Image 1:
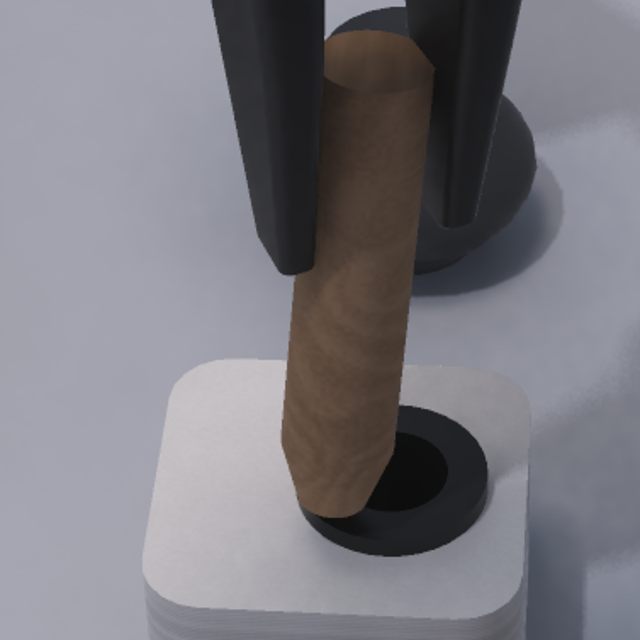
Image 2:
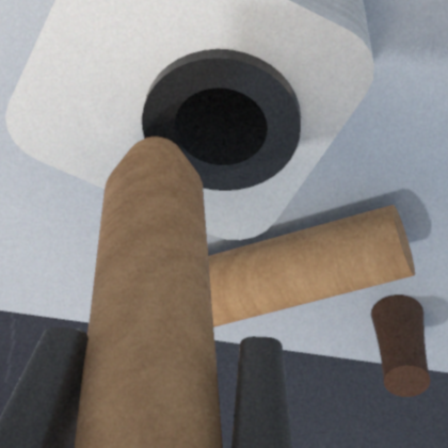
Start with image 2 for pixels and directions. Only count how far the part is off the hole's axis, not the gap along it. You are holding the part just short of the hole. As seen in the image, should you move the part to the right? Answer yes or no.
Yes
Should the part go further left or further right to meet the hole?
right
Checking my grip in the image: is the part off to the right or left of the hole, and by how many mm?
Left, 10.1 mm
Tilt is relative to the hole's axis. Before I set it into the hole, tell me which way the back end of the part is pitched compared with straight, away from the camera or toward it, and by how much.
Toward the camera by 6°
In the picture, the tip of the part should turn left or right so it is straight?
right
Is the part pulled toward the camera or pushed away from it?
pushed
